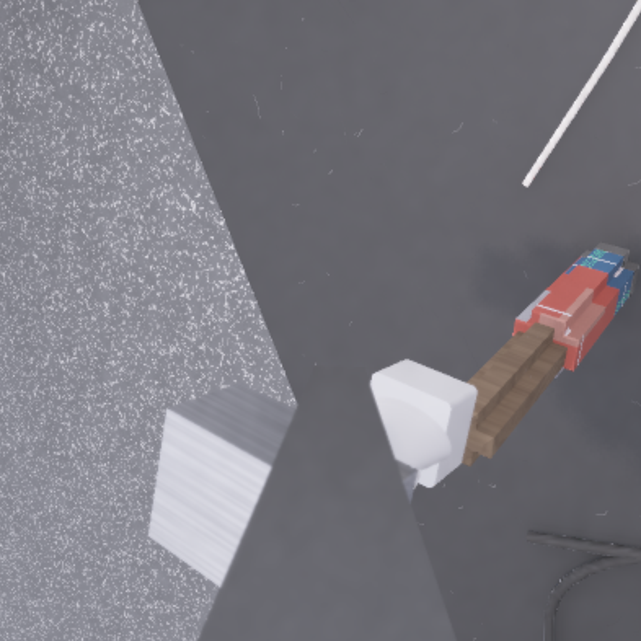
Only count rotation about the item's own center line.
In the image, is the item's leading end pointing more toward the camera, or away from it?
away

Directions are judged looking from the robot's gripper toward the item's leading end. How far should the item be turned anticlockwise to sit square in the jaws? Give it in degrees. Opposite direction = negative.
0
